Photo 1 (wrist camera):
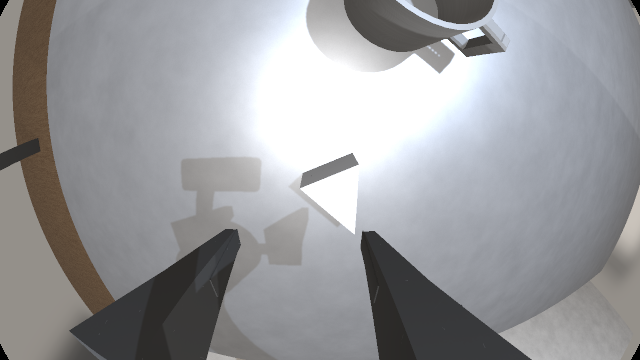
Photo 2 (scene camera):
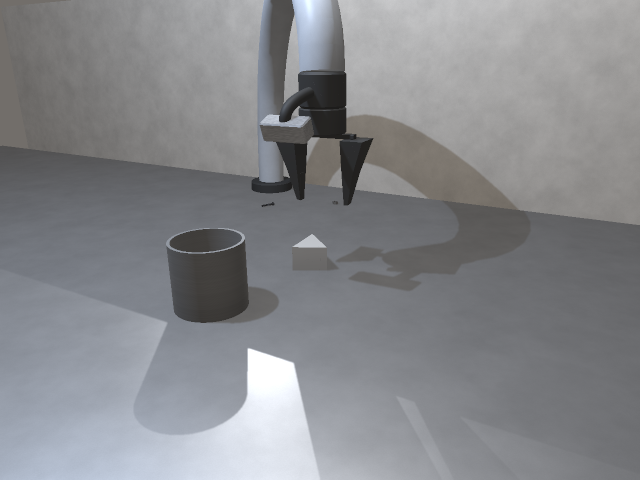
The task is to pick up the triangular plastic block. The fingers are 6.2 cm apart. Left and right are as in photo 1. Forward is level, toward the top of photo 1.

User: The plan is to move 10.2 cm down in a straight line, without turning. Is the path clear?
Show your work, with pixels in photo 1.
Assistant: Path of the gripper's tip: [298, 239] to [308, 170]
Height above the table: 9.7 cm to -0.5 cm
After 6.4 cm, a finger hits the triangular plastic block at [348, 181].
Answer: No.
